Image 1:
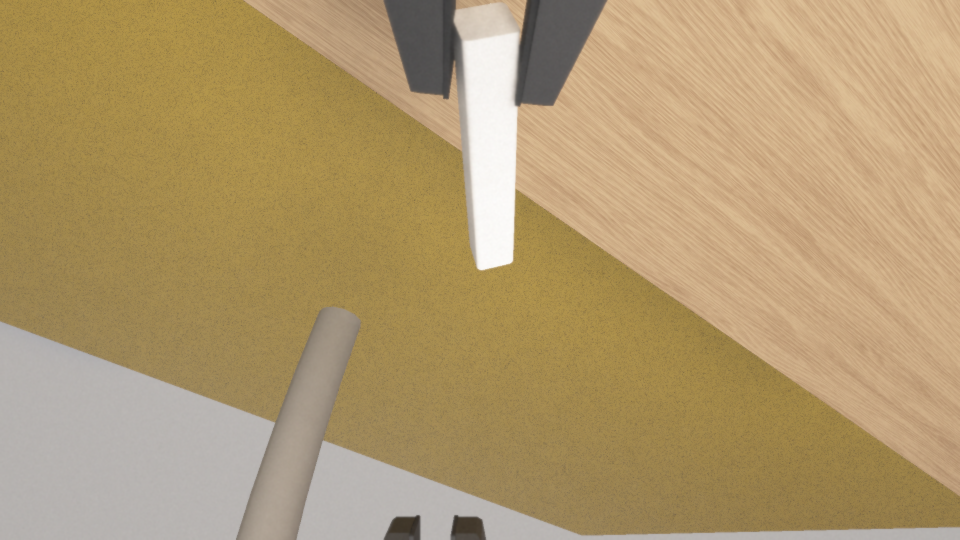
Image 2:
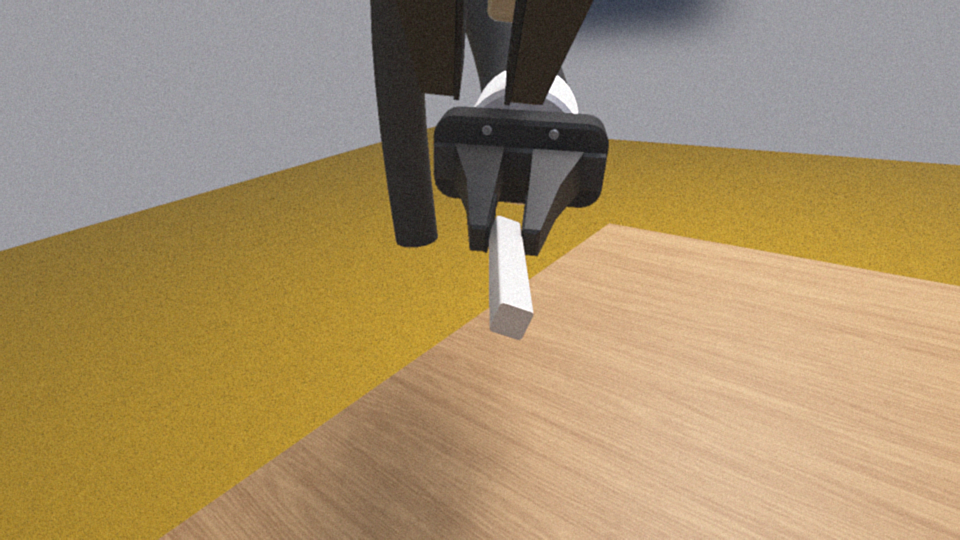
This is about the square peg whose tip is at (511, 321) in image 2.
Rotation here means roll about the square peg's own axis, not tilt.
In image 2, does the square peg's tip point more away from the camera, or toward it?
Toward
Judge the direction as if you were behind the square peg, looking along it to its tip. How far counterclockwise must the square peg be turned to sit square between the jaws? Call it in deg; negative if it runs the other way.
-18
